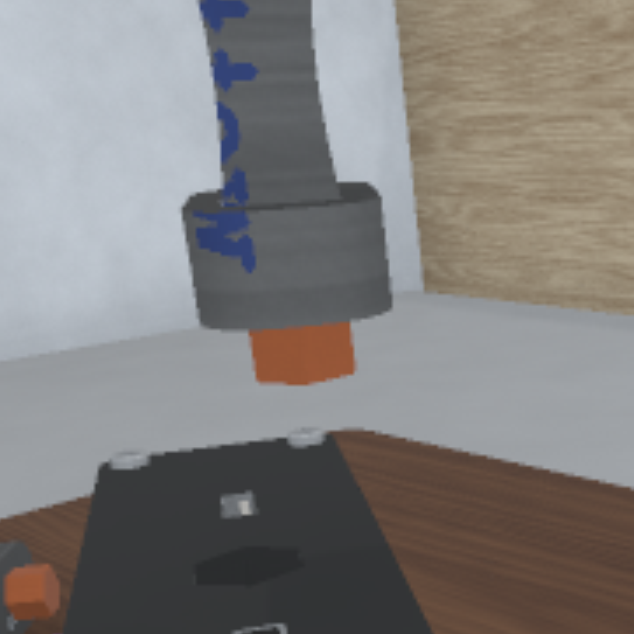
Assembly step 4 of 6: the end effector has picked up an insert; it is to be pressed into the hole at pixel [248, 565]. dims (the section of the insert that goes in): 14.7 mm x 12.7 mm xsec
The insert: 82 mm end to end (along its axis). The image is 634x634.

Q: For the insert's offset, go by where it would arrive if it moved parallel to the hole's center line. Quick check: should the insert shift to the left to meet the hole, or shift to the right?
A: It should shift to the left.
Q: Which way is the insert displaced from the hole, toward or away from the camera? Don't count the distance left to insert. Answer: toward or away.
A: toward
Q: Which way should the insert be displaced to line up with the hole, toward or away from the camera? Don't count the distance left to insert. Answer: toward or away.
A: away
